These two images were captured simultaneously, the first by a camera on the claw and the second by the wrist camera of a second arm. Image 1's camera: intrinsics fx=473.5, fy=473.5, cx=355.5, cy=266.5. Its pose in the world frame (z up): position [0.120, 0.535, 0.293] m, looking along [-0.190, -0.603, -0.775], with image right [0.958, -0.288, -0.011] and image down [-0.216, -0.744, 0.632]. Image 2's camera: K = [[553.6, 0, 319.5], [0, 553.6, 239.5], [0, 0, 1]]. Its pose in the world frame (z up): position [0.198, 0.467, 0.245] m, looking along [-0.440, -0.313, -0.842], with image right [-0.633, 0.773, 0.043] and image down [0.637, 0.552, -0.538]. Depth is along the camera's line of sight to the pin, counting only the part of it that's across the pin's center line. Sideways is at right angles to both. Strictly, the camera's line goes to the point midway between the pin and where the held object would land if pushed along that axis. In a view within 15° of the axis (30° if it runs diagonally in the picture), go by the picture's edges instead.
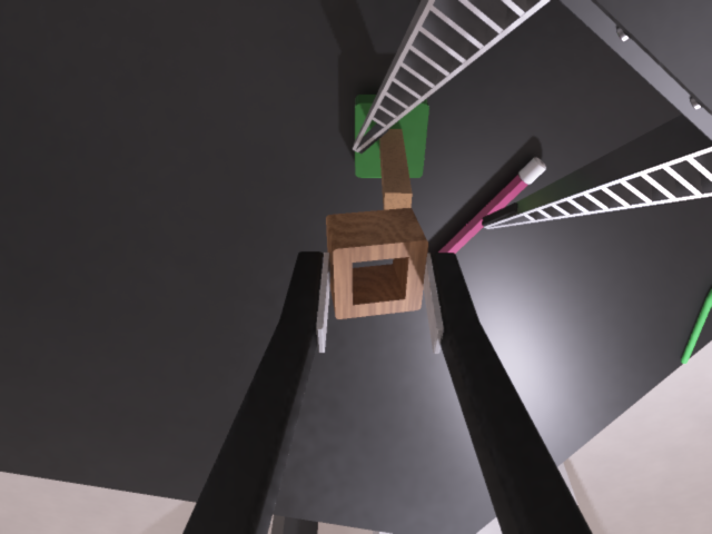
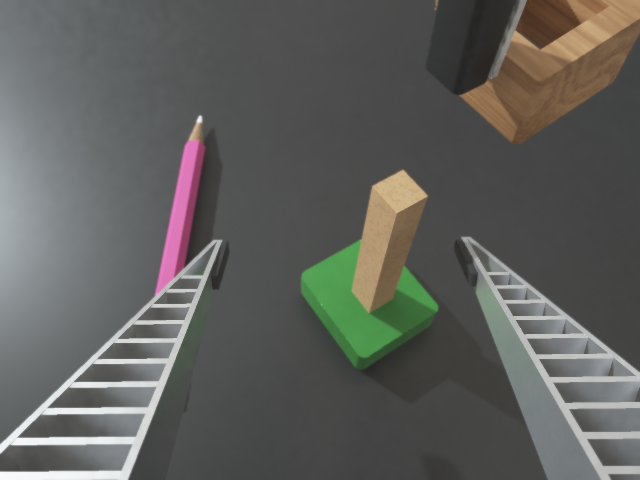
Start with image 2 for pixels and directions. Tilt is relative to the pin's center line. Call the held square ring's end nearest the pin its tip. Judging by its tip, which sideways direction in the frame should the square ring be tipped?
Left
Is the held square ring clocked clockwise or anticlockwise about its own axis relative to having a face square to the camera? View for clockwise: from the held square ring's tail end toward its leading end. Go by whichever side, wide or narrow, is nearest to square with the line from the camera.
Clockwise
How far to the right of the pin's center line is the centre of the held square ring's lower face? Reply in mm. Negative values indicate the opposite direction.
17.8
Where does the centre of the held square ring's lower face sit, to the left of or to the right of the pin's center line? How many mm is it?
Right, 17.8 mm
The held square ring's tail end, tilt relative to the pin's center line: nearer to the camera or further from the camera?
Nearer
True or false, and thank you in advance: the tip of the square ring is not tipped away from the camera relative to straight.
False
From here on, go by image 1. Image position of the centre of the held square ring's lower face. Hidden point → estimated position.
[369, 246]
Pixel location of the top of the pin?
[397, 205]
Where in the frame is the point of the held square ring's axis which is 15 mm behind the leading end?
[377, 274]
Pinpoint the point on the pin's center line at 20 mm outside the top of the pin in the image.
[400, 231]
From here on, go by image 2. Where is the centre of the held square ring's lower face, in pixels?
[519, 72]
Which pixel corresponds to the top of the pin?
[400, 191]
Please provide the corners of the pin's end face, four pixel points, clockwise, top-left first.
[372, 186], [403, 169], [427, 196], [396, 213]
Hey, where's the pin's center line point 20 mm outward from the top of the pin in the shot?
[412, 143]
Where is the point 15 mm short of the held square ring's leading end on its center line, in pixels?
[536, 16]
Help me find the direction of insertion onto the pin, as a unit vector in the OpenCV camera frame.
[-0.04, 0.54, 0.84]
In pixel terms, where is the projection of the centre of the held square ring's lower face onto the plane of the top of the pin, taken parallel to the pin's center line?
[462, 201]
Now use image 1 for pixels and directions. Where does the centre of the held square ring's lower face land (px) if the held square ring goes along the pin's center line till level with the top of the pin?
[367, 178]
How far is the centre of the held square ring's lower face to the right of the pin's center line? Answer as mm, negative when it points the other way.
-11.7
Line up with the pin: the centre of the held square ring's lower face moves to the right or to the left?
Right
